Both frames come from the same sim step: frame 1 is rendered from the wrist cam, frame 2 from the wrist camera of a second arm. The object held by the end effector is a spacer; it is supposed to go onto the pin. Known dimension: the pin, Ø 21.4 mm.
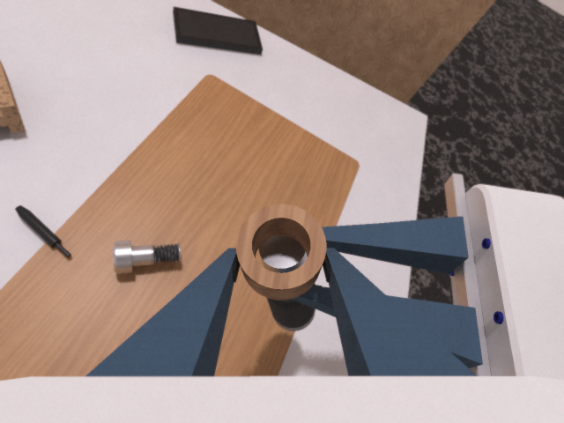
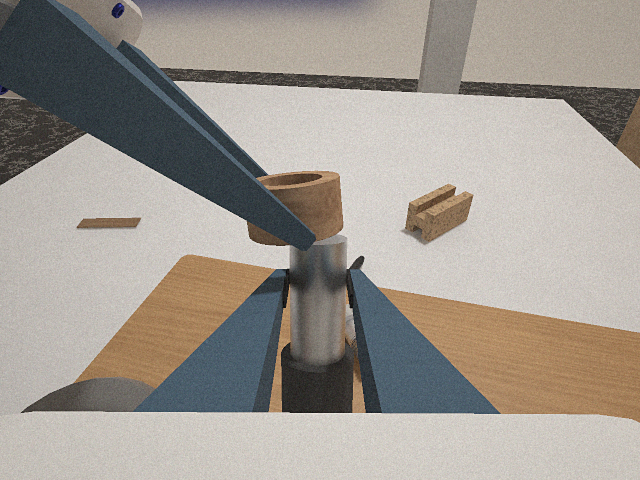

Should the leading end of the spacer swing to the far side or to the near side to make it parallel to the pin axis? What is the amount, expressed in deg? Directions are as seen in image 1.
near side, 7 degrees

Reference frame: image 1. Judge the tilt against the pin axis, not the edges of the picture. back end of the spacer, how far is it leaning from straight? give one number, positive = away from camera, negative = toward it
-7°

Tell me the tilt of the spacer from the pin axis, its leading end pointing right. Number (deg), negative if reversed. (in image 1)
-4

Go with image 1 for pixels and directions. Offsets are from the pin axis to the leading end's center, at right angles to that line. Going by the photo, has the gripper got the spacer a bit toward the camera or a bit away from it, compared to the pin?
A bit toward the camera, 7.9 mm.

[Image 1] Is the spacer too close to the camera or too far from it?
Too close

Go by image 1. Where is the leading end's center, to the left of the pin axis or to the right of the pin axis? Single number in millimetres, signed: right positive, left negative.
-1.6

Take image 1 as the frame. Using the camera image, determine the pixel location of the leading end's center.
(281, 259)

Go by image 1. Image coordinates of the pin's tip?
(282, 246)

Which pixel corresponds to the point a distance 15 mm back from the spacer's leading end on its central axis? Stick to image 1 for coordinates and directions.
(281, 247)

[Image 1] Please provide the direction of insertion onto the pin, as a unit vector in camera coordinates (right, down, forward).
[0.08, 0.54, 0.84]

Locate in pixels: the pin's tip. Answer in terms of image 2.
(318, 238)

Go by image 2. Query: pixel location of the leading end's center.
(296, 230)

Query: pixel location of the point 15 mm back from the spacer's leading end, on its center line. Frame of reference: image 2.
(291, 189)

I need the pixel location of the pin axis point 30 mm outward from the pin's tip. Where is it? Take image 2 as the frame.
(319, 155)

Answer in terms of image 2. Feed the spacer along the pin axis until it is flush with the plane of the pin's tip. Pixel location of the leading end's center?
(296, 238)

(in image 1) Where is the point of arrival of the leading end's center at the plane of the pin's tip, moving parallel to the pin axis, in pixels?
(281, 262)
